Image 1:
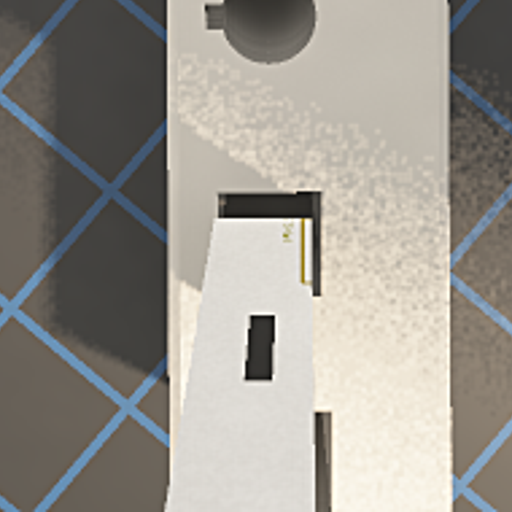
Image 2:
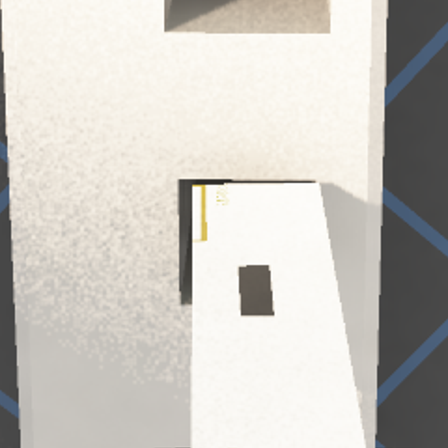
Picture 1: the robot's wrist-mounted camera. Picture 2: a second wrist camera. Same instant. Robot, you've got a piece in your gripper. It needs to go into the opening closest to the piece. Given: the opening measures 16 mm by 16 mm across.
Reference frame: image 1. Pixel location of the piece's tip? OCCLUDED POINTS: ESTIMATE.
(263, 264)
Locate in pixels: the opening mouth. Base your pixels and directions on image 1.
(270, 244)
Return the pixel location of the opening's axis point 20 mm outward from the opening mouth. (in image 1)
(272, 324)
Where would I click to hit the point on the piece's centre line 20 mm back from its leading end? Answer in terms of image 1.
(257, 348)
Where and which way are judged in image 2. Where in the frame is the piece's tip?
(256, 240)
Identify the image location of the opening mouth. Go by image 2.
(247, 243)
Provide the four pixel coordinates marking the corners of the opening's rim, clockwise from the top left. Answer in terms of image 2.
(178, 179), (316, 180), (314, 306), (179, 305)
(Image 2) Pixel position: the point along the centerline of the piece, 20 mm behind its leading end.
(261, 311)
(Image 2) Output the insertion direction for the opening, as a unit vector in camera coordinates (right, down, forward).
[0.00, -0.34, 0.94]
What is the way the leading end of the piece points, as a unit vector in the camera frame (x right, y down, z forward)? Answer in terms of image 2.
[-0.04, -0.33, 0.94]
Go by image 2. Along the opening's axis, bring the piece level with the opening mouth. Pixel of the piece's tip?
(256, 231)
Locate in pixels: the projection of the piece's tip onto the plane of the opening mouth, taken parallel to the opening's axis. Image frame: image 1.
(263, 254)
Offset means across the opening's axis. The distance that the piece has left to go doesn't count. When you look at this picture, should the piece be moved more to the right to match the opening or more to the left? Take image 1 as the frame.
right
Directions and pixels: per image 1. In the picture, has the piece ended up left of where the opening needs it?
Yes
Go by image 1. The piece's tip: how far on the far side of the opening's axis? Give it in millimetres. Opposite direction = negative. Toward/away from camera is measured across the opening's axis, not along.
1
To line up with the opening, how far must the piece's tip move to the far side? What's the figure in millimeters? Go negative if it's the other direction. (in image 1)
-1
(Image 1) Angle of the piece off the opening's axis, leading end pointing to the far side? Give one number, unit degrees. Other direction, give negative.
0
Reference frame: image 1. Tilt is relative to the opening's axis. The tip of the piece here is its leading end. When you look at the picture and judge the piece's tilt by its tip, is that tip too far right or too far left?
The tip is too far right.
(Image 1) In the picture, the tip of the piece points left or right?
right
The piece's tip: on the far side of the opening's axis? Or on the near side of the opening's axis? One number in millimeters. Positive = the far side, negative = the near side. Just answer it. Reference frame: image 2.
-2
